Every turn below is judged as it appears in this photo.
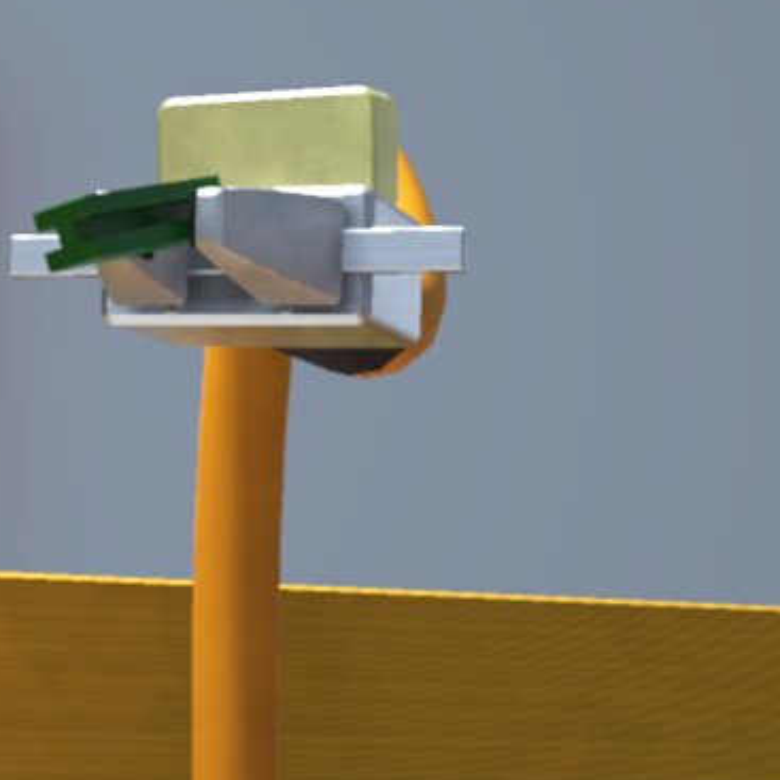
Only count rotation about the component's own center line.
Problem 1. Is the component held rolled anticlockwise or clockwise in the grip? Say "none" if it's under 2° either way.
anticlockwise
